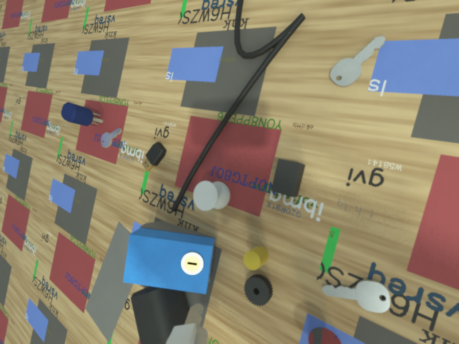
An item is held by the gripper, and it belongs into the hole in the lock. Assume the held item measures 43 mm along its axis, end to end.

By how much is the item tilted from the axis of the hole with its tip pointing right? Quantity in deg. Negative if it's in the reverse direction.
1
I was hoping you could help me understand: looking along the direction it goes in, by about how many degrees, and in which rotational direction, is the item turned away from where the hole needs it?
16° counterclockwise
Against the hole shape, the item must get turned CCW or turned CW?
CW
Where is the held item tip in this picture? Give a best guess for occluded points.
(198, 305)
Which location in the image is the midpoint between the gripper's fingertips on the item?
(186, 334)
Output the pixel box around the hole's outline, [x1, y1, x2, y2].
[187, 261, 197, 265]
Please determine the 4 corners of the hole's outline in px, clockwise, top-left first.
(187, 261), (197, 262), (197, 265), (187, 264)
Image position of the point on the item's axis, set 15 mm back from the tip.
(193, 320)
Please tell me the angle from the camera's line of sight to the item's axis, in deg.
31°
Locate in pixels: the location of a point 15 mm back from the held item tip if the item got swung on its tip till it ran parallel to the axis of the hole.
(194, 320)
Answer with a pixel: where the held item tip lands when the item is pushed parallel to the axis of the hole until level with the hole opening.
(208, 266)
